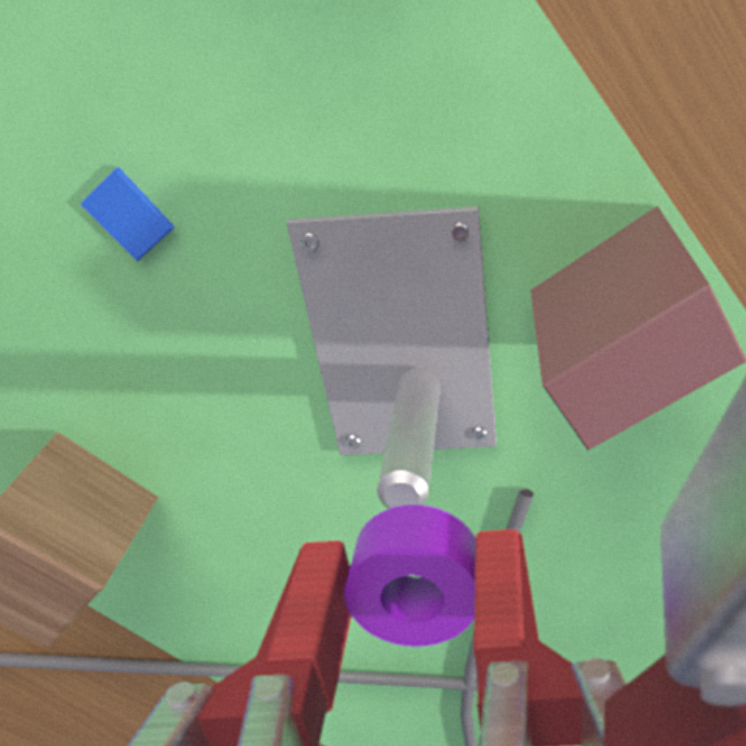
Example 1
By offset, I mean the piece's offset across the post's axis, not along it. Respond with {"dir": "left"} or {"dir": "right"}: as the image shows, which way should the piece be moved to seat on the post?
{"dir": "left"}
